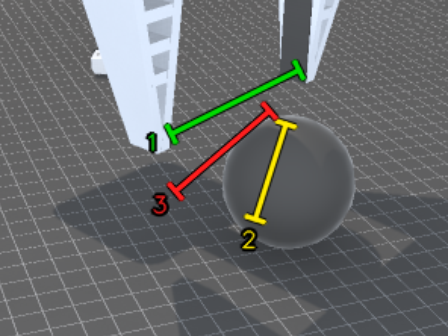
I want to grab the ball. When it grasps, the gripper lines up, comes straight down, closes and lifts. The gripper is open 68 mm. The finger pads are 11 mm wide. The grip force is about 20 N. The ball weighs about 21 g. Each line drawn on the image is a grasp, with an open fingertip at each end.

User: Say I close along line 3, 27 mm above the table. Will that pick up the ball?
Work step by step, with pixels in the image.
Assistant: Open fingertips: [175, 191] and [269, 110]
Way in: clear.
The fingers overlap it by 6 mm from their tips.
They meet a corner or a slope.
That's too steep for friction to hold.
Answer: No.
